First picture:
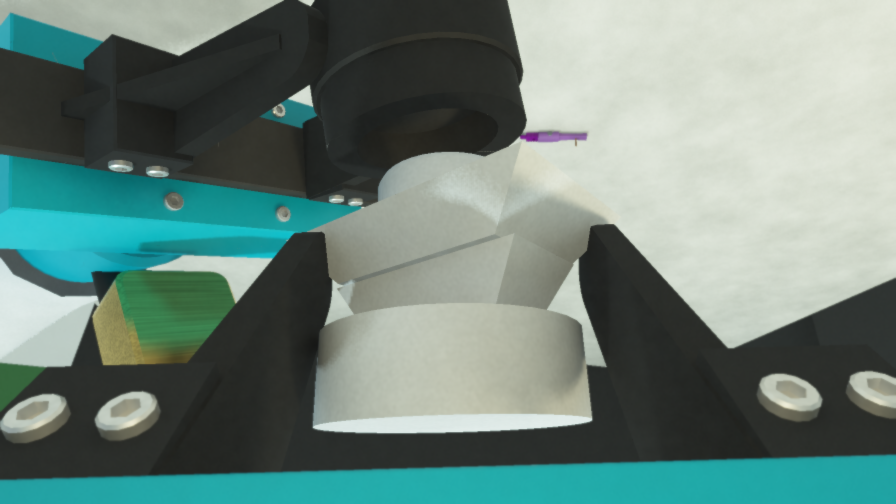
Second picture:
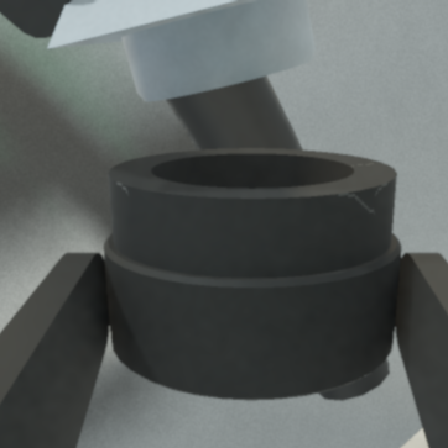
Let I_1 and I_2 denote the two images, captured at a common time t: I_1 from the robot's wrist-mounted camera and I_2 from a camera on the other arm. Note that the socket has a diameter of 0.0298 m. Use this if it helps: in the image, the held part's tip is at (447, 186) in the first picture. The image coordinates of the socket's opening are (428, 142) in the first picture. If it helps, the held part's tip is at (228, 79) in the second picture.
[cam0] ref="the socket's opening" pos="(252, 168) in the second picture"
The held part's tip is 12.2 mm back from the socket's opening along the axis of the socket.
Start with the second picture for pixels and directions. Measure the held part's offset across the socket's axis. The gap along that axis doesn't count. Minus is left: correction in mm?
4 mm
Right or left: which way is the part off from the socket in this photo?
It's off to the left.
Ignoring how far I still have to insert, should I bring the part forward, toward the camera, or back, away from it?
I should bring it forward.
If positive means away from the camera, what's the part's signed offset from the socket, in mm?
+5 mm
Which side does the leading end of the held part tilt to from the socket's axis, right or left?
Right
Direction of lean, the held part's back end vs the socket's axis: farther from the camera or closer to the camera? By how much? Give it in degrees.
1 deg closer
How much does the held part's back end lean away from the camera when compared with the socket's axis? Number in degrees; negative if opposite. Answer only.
-1
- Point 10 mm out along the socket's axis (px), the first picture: (437, 187)
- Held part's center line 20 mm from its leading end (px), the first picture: (449, 284)
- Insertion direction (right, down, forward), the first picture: [-0.18, -0.97, 0.19]
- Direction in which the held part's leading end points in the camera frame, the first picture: [-0.03, -0.94, 0.35]
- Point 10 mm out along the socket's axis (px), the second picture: (252, 97)
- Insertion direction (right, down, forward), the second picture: [0.00, 0.93, 0.37]
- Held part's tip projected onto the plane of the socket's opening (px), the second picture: (229, 162)
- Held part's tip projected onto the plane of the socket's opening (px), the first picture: (436, 128)
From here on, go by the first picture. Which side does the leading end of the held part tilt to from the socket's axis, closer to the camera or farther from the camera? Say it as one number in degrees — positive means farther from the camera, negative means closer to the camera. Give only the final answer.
10
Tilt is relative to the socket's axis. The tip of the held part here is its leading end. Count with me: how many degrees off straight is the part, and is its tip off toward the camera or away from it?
10 degrees, away from the camera.
